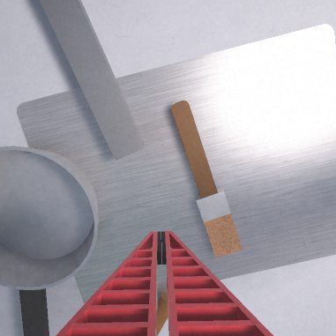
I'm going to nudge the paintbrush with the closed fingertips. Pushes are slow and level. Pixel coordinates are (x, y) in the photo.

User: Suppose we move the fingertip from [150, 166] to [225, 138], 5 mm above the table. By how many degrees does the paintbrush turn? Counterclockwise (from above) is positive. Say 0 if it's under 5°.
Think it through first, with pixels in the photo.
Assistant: In the photo, it goes mostly right.
The center of mass is at [207, 189].
The push's line passes above the center of mass.
Pushing right, above the center of mass, turns it clockwise.
Answer: -31
